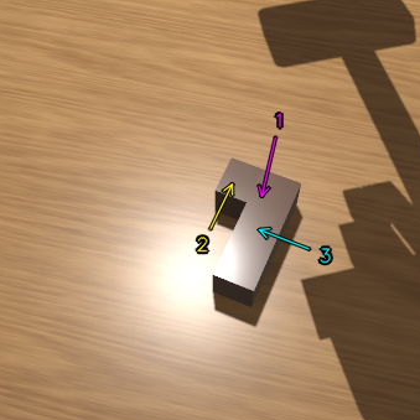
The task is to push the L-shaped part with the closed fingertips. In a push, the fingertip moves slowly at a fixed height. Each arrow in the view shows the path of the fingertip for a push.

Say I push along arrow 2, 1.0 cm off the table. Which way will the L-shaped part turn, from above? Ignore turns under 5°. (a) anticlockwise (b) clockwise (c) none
b
